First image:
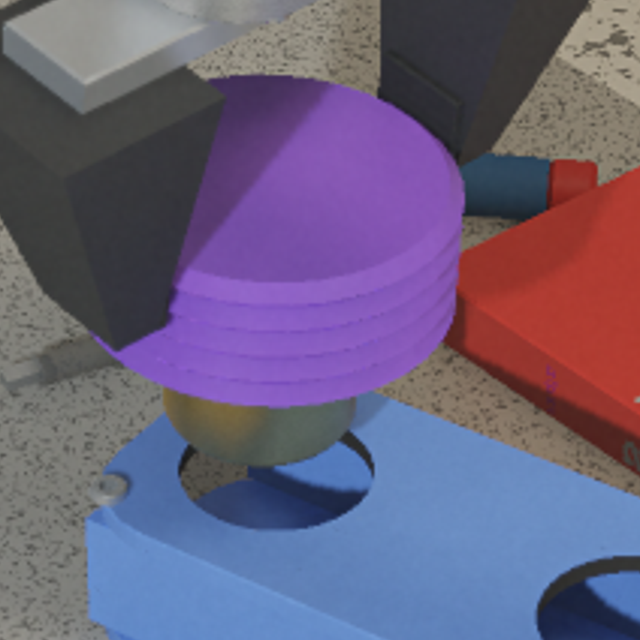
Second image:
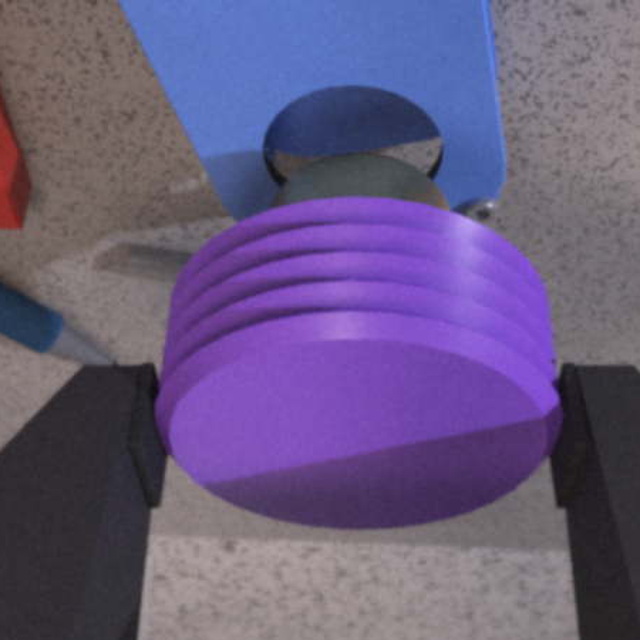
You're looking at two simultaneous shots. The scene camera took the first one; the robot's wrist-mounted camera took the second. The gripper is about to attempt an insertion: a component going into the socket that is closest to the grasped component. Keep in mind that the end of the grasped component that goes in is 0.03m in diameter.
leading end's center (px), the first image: (259, 408)
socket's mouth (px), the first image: (276, 469)
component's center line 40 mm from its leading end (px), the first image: (269, 201)
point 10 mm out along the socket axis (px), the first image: (276, 419)
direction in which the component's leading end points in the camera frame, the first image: [-0.02, 0.80, 0.60]
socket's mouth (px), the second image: (352, 155)
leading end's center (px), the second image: (360, 216)
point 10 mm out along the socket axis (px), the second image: (352, 200)
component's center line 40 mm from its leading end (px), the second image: (358, 420)
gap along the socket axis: 11.4 mm
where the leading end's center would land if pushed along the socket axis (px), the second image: (360, 165)
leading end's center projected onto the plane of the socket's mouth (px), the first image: (259, 466)

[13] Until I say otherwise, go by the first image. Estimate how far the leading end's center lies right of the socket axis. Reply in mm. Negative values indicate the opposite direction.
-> -2.7

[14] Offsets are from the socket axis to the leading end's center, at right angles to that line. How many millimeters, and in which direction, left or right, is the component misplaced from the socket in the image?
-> 2.7 mm, left

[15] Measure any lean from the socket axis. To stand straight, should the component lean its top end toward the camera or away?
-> away

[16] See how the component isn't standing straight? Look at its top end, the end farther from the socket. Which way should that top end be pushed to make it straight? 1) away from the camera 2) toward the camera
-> 1

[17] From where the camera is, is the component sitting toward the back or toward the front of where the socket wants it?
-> back

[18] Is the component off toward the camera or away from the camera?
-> away from the camera

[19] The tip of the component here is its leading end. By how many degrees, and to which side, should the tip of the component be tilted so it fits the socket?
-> 2° to the right

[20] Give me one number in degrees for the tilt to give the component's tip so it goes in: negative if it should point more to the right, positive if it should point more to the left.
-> -2°

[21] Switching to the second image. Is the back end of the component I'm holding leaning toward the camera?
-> Yes.

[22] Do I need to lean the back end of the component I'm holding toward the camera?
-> No.

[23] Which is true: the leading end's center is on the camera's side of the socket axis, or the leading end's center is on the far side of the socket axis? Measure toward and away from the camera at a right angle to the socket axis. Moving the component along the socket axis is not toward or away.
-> far side

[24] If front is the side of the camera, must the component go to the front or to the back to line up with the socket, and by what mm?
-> To the front, 2.5 mm.
